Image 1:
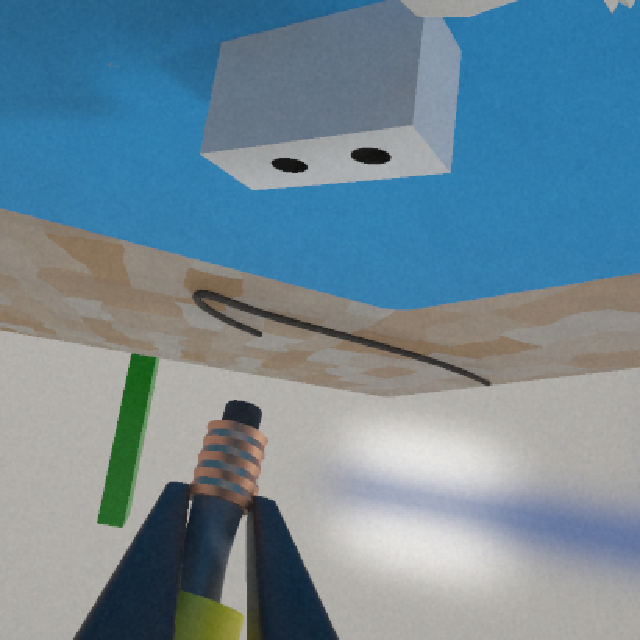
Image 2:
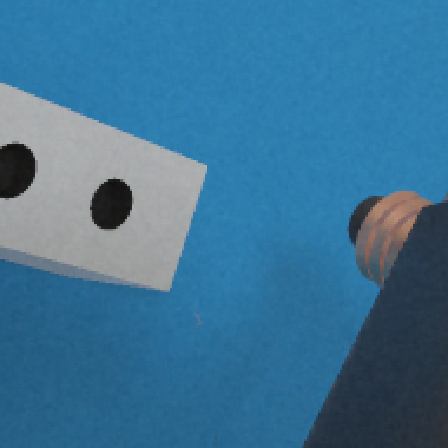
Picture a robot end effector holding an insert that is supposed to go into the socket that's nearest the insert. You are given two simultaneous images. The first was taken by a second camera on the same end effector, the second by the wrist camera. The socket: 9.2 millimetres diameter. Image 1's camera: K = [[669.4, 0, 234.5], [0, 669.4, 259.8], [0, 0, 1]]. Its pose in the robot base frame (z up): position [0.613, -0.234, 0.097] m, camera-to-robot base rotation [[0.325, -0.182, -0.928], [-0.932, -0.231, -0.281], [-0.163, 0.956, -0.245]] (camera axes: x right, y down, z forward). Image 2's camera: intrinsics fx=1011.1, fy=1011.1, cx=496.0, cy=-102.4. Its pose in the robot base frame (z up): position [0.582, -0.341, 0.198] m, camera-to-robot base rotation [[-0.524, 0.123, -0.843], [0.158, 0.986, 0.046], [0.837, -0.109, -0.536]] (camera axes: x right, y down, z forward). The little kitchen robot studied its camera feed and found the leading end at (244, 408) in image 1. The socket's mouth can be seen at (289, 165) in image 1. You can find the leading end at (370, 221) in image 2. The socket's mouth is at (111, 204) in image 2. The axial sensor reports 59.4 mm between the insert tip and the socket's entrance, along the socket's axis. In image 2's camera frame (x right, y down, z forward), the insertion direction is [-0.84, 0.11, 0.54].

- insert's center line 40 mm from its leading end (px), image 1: (193, 595)
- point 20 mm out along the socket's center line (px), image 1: (277, 242)
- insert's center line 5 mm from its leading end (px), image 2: (389, 233)
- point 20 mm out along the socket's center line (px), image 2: (184, 210)
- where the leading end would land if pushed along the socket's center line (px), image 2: (126, 201)
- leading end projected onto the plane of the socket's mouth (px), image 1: (282, 168)

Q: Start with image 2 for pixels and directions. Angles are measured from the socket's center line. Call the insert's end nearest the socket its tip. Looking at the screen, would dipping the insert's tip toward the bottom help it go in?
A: Yes

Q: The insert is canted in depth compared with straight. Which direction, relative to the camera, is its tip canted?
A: Away from the camera

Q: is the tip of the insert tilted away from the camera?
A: yes

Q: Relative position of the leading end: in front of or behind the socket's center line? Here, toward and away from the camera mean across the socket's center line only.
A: behind
